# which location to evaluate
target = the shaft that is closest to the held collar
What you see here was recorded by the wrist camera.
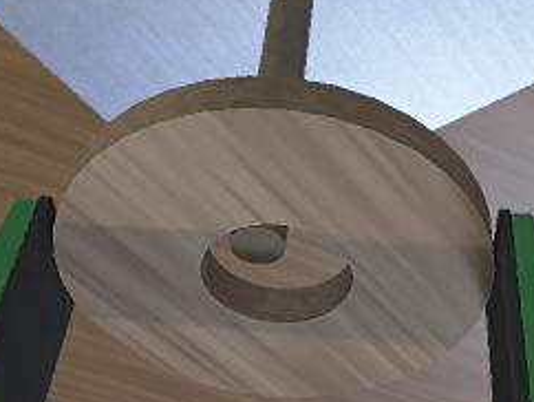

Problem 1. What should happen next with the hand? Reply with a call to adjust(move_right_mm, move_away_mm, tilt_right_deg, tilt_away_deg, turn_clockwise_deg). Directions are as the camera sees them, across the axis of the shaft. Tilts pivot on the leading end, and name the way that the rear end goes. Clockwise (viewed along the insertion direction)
adjust(-2.7, 1.6, 0, 0, 0)
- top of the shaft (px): (257, 246)
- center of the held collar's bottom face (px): (280, 241)
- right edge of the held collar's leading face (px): (485, 267)
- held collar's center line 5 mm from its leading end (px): (277, 274)
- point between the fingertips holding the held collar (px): (280, 247)
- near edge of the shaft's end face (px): (259, 227)
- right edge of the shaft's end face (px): (285, 249)
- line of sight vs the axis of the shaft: 48°
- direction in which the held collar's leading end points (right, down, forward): [0.01, -0.72, 0.69]
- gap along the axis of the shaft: 0 mm
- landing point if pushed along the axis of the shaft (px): (281, 240)
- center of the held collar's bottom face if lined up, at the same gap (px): (257, 247)
